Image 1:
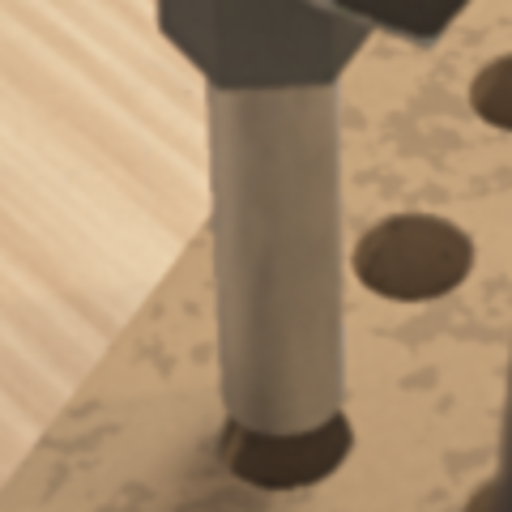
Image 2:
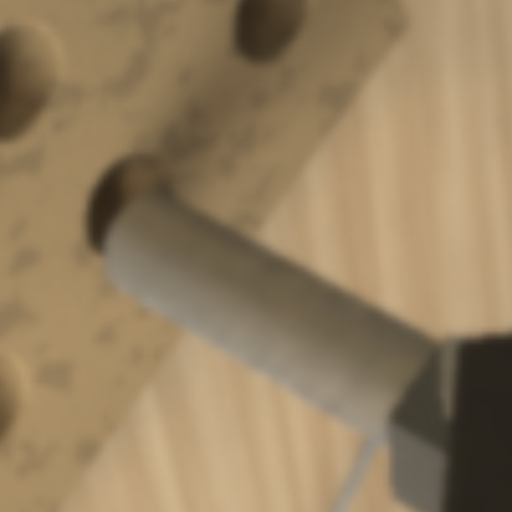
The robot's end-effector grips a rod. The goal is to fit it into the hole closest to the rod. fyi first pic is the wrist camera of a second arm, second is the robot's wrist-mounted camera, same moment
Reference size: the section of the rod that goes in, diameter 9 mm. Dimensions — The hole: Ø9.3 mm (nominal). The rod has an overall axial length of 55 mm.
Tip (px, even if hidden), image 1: (283, 396)
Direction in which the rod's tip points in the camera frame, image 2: [-0.74, -0.41, 0.54]
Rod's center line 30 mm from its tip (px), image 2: (400, 387)
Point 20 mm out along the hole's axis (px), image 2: (298, 295)

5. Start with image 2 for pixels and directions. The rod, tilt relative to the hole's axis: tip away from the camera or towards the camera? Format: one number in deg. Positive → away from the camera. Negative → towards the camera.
1
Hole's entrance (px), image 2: (129, 204)
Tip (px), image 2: (139, 238)
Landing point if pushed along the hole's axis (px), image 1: (284, 418)

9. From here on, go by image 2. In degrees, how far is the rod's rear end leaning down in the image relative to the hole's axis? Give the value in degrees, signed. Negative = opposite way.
1

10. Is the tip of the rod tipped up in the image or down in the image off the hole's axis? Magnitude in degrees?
Up, 1°
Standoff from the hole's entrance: 2.2 mm
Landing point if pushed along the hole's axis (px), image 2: (122, 228)

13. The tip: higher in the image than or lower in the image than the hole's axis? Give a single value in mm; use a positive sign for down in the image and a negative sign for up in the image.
2.1
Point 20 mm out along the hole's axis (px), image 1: (273, 238)
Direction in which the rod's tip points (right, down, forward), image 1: [-0.03, 0.76, 0.65]
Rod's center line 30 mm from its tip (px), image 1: (272, 81)
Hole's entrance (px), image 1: (284, 439)
